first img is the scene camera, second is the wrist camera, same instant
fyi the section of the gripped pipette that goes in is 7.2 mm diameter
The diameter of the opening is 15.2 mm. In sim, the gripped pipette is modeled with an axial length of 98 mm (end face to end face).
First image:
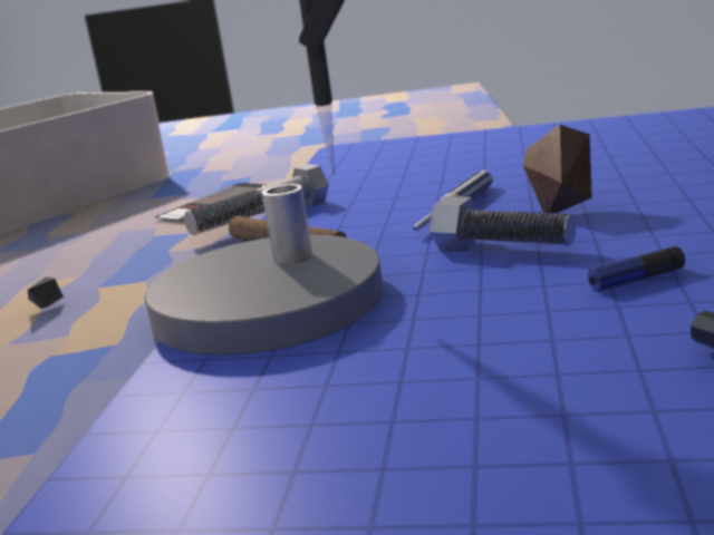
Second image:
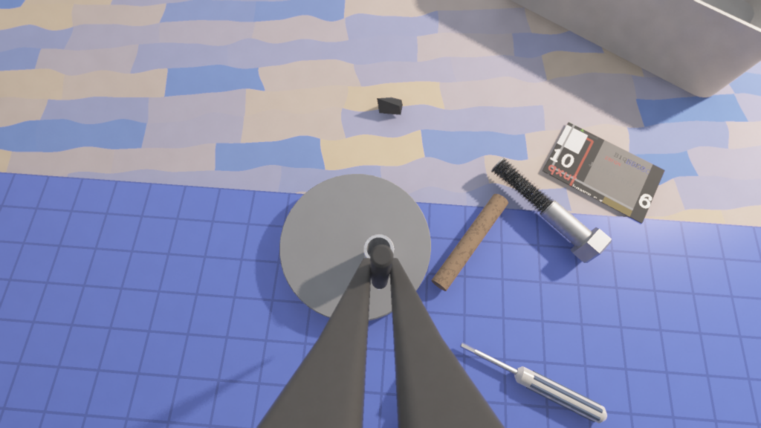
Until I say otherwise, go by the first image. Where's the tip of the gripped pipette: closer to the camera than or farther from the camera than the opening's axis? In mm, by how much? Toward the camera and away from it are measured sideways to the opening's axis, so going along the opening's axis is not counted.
closer, 4.0 mm
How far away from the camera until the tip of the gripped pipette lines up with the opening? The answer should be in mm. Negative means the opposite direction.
4.0
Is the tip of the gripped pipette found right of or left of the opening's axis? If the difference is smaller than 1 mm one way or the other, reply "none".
right
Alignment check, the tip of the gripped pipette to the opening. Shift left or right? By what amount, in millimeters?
left, 25.3 mm
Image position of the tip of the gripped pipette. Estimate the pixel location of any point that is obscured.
(333, 173)
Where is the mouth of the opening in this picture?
(281, 189)
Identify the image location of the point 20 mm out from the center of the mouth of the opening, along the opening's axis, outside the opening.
(275, 148)
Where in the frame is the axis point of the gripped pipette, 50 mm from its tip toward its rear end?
(318, 66)
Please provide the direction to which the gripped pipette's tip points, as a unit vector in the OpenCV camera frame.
[0.13, 0.94, 0.32]
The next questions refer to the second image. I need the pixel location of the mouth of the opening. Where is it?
(378, 248)
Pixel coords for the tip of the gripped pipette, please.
(378, 288)
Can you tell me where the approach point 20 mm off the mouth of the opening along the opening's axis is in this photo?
(378, 241)
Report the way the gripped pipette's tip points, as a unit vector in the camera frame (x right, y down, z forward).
[-0.01, 0.31, 0.95]
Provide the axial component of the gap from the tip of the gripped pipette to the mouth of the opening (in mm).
4.8 mm
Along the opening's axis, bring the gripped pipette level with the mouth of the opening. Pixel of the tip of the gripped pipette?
(378, 289)
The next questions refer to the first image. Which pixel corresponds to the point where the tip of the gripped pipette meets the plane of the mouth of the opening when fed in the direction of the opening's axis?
(335, 183)
